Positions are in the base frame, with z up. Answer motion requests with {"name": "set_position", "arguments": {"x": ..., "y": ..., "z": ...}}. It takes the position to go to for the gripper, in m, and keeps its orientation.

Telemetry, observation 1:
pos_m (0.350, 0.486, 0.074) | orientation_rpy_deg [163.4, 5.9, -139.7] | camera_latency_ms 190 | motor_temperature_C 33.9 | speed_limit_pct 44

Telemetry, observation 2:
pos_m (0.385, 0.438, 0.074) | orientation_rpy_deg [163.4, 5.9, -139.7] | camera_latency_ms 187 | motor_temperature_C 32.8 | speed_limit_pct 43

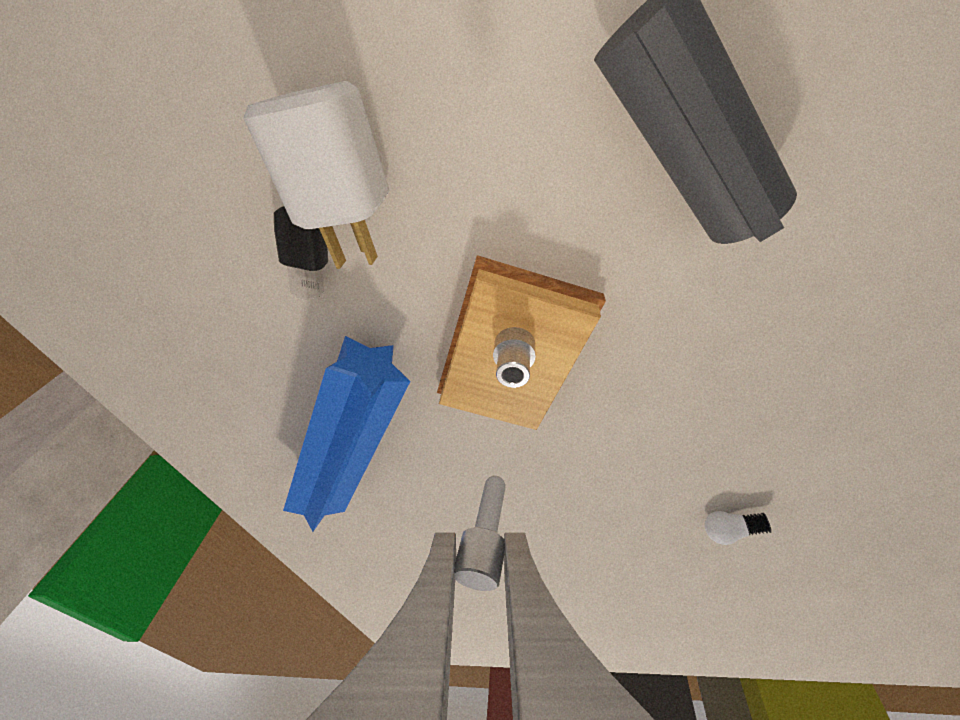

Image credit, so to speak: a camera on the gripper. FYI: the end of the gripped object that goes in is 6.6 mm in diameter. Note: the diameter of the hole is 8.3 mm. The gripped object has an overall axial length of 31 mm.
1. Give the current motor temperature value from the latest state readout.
32.8 C
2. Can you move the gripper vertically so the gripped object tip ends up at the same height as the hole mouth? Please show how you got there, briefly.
Now at (0.385, 0.438, 0.074)
Move by (0.000, 0.000, -0.043)
x: 0.385 + 0.000 = 0.385
y: 0.438 + 0.000 = 0.438
z: 0.074 - 0.043 = 0.031
So: {"name": "set_position", "arguments": {"x": 0.385, "y": 0.438, "z": 0.031}}
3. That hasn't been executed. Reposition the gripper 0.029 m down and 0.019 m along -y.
{"name": "set_position", "arguments": {"x": 0.385, "y": 0.419, "z": 0.045}}
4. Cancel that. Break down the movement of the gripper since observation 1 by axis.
(0.035, -0.048, 0.000)
